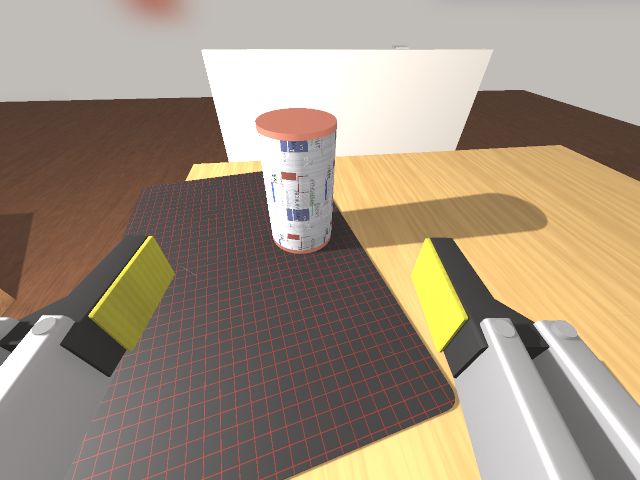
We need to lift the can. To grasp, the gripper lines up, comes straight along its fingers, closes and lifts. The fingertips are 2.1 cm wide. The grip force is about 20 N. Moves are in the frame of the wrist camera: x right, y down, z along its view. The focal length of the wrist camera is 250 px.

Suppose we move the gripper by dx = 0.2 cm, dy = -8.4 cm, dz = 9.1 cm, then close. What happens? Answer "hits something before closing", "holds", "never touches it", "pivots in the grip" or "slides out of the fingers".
slides out of the fingers

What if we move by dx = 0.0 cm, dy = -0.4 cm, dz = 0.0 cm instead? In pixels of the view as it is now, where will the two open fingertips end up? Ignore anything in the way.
(165, 246) and (417, 248)

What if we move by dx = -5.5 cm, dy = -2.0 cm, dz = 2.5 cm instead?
(84, 210) and (285, 212)

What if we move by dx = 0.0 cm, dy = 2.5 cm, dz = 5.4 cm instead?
(221, 291) and (382, 292)
